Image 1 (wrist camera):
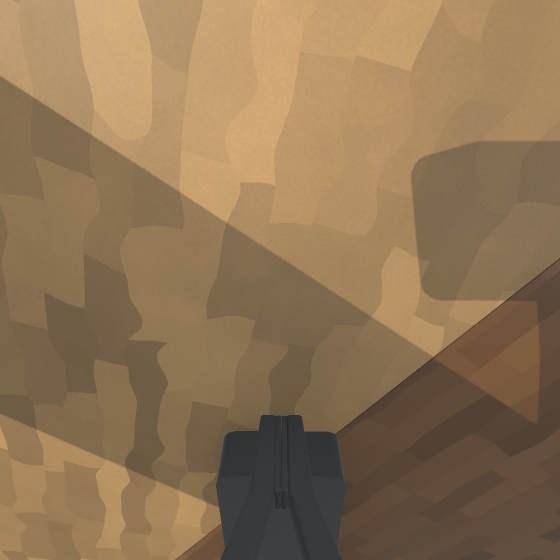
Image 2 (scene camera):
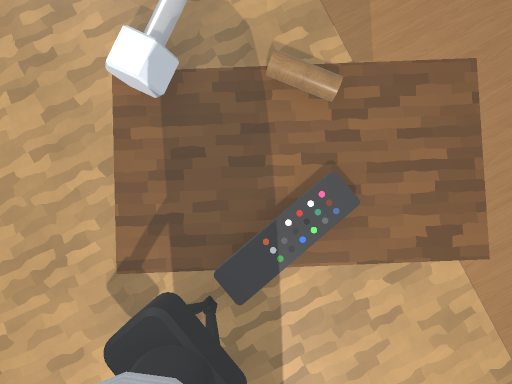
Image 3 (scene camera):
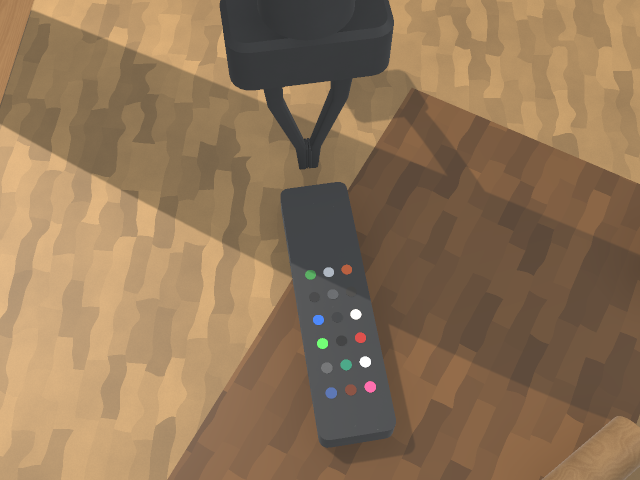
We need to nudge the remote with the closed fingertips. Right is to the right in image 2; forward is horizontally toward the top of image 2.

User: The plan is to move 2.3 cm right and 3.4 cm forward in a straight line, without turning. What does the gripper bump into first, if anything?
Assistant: The remote
